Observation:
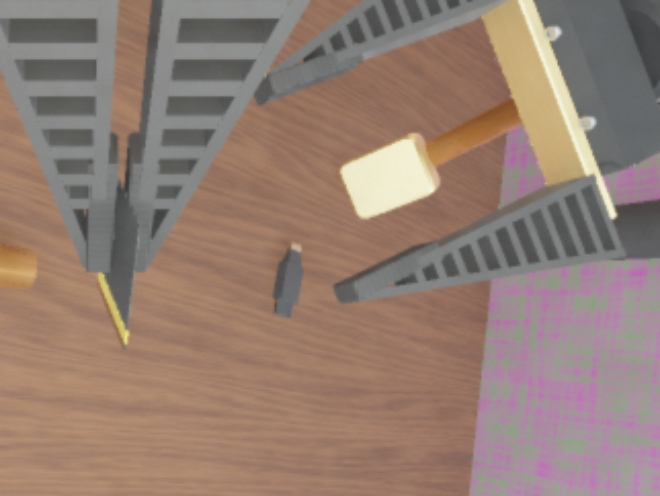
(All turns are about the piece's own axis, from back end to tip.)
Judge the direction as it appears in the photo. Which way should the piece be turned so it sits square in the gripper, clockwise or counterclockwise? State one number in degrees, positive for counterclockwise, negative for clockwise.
-17
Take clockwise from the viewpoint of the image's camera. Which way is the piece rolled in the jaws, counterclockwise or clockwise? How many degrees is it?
17 degrees counterclockwise
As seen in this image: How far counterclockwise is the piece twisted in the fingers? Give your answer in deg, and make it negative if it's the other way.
17
